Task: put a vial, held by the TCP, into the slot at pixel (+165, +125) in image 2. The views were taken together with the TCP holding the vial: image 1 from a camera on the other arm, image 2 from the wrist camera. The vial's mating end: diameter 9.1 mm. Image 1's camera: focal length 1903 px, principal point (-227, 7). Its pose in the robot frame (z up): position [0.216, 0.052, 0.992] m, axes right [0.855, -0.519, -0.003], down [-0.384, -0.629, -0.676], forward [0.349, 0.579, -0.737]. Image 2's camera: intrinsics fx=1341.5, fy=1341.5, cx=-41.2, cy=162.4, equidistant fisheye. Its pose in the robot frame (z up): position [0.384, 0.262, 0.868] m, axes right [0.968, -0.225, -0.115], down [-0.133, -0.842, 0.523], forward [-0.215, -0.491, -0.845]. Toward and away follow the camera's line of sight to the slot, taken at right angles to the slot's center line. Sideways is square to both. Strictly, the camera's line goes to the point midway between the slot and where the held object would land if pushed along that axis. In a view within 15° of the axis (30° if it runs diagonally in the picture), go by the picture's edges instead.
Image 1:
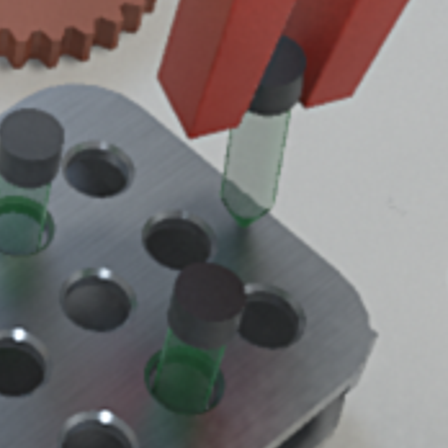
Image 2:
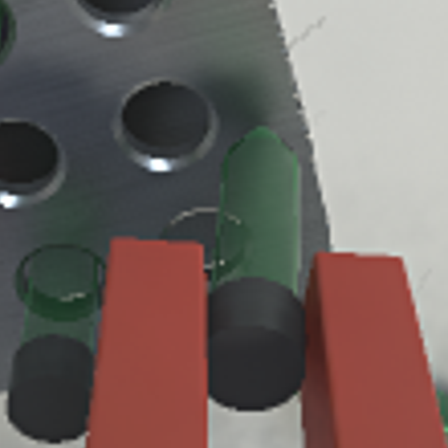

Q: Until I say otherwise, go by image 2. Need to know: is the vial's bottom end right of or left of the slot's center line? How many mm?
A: 12 mm right
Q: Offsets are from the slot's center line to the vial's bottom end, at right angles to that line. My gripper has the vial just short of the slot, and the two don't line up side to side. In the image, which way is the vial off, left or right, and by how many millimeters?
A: Right, 12 mm
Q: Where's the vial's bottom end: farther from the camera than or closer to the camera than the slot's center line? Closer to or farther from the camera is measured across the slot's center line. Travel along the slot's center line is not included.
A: Farther
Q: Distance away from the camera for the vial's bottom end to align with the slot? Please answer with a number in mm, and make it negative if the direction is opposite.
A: -2
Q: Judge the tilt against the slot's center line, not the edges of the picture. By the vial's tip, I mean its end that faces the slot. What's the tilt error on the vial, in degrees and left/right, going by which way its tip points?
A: 5.6° right
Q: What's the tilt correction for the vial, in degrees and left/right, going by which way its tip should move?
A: 5.6° left
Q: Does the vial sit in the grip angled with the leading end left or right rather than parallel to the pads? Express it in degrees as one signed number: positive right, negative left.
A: +5.6
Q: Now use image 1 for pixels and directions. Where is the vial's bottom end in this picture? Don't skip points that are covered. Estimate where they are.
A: (243, 222)
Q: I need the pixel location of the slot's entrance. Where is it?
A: (179, 240)
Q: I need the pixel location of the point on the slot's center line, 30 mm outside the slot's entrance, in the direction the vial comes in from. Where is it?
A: (208, 130)
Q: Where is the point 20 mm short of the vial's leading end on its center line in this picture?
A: (254, 154)
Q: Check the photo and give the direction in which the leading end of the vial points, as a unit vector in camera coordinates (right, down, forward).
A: [0.10, 0.65, 0.76]
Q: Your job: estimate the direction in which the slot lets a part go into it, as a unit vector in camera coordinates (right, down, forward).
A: [0.00, 0.68, 0.74]
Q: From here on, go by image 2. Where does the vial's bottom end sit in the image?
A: (261, 134)
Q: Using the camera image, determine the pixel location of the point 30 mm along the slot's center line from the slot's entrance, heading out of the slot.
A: (169, 269)
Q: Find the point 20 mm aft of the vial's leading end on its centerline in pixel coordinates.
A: (257, 224)
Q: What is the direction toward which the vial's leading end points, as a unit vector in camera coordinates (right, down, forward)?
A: [0.21, -0.52, 0.83]
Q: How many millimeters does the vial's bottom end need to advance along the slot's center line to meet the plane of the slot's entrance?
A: 0 mm
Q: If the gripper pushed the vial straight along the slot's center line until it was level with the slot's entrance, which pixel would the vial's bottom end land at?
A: (261, 133)
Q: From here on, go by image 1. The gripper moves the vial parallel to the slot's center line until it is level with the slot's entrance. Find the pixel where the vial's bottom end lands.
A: (243, 223)
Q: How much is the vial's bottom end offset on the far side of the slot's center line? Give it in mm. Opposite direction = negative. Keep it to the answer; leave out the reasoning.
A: +7
